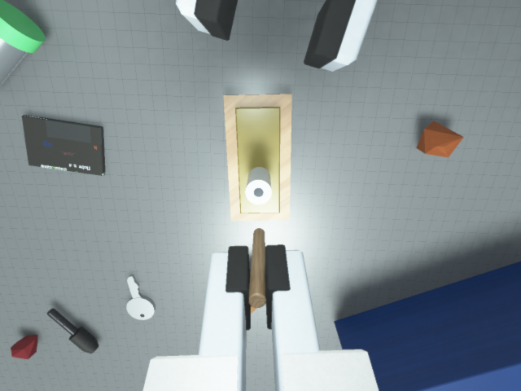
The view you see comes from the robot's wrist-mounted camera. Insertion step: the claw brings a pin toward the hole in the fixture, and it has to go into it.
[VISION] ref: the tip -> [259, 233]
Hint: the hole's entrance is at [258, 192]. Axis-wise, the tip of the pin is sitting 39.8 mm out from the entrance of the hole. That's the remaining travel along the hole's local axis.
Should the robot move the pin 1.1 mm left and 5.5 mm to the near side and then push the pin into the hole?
No. Tilt the pin's back end 3 degrees to the far side, pivoting on its tip. Then make that move, and guide it straight in.
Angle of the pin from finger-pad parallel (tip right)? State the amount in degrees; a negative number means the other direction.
2
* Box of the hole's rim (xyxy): [253, 187, 263, 197]
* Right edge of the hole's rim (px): [263, 192]
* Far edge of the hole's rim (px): [258, 197]
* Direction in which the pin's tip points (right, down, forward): [0.01, -0.31, 0.95]
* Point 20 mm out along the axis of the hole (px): [257, 205]
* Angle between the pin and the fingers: 23 degrees
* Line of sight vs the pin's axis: 25 degrees
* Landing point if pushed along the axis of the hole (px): [260, 201]
